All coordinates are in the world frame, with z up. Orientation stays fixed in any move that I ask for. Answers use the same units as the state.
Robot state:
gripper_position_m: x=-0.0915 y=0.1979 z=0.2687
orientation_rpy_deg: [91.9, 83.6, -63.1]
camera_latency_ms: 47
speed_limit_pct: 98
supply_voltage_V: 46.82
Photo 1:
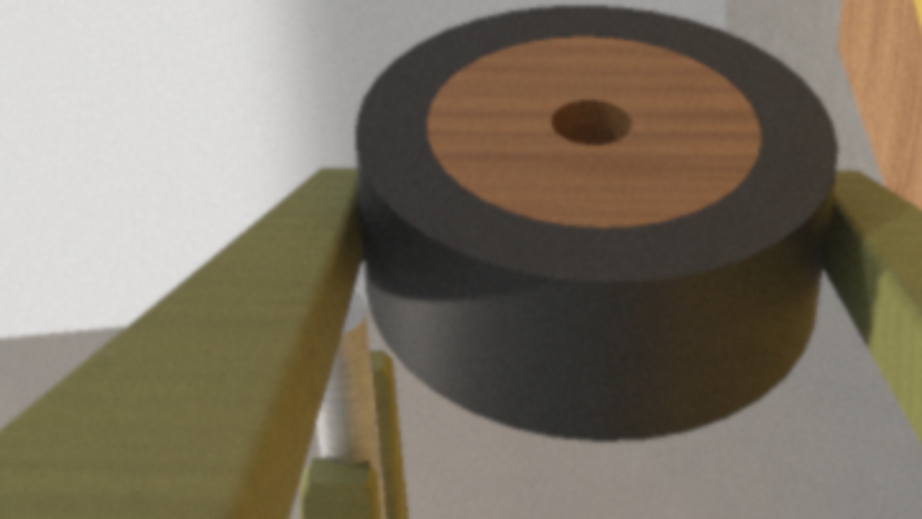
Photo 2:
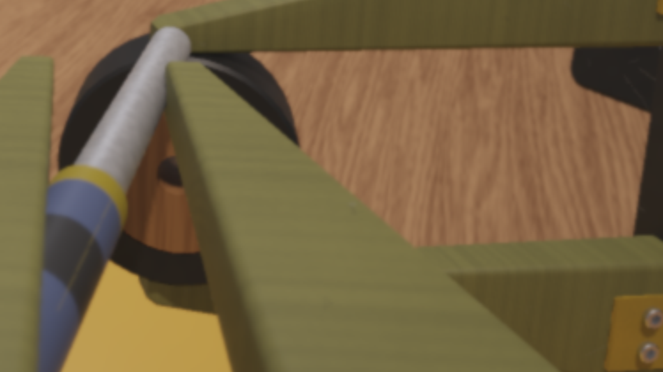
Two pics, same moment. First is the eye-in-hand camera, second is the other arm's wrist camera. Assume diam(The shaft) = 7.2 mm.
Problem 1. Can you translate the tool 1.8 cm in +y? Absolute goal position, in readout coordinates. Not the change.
x=-0.0915 y=0.2159 z=0.2687
